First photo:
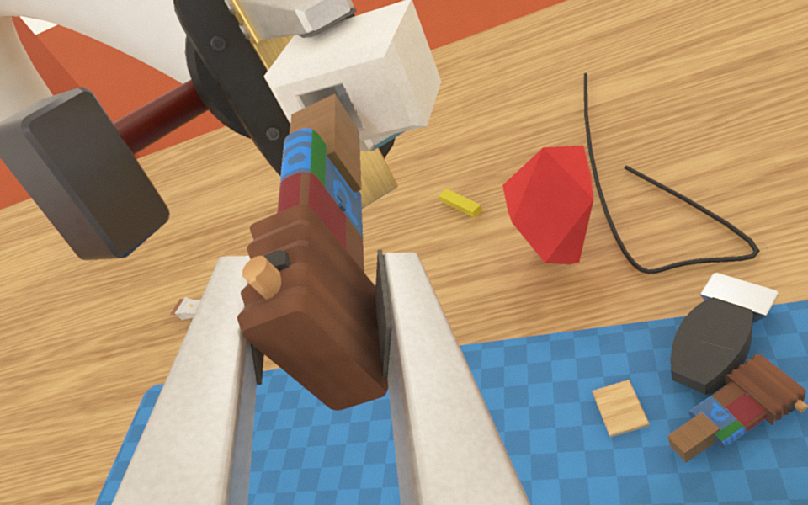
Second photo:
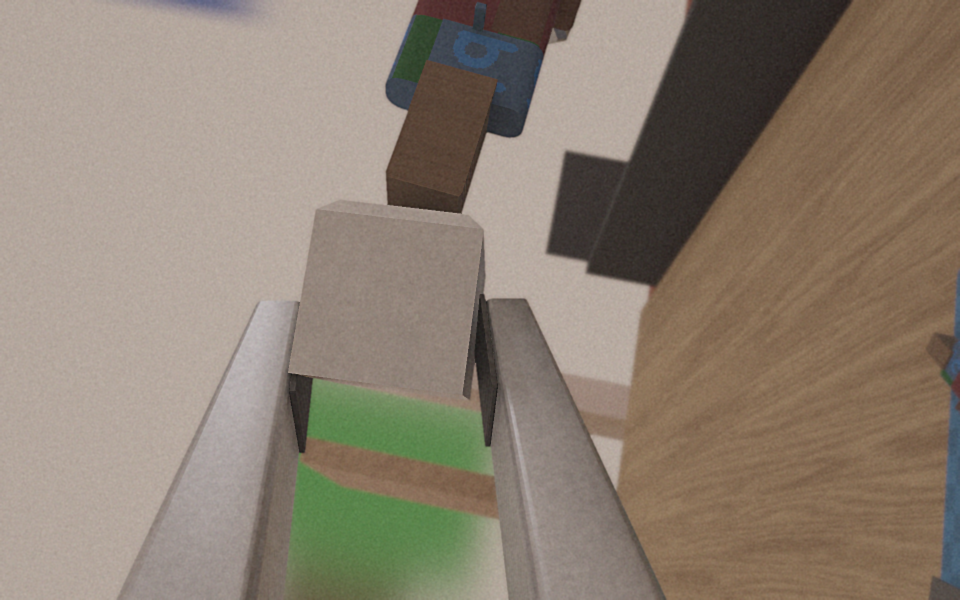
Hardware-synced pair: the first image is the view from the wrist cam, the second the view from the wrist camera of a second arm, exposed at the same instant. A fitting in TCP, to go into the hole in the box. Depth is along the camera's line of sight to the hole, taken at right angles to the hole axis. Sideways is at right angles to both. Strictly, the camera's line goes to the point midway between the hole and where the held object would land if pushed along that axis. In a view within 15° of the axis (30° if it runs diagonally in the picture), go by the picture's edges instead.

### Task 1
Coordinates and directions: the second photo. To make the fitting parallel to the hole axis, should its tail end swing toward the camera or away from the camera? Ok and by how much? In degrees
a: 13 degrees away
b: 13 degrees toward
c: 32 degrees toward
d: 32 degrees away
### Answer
b
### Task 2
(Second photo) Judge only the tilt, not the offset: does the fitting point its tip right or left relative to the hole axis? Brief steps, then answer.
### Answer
Tip at (421, 205)
30 mm back along its center line: (476, 42)
If it were straight, that would be at (450, 6)
The difference has a component of 32.3 px right
At about 6.71 px/mm, that's 32.3 / 6.71 = 4.8 mm
Its tail end leans asin(4.8 / 30) = 9° that way, so its tip points left
Final answer: left
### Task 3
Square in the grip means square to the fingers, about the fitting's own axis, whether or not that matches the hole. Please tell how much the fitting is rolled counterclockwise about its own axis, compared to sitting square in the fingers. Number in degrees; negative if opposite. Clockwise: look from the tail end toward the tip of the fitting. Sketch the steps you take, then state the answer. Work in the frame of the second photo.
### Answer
Across its tip, its midline runs from (386, 195) to (456, 214)
Square in the fingers, that would run from (391, 205) to (452, 204)
So it's rolled about 30° counterclockwise
Final answer: 30
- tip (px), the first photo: (325, 121)
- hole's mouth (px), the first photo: (330, 112)
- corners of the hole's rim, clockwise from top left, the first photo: (298, 96), (342, 85), (362, 128), (320, 138)
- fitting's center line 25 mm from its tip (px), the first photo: (324, 199)
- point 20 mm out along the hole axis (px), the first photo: (301, 167)
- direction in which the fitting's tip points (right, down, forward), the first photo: [-0.07, -0.73, 0.68]
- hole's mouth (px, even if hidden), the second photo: (417, 228)
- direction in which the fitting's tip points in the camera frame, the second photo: [-0.25, 0.89, -0.38]
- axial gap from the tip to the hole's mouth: 3.3 mm
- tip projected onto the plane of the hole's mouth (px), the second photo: (418, 227)
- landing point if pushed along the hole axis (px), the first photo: (330, 113)
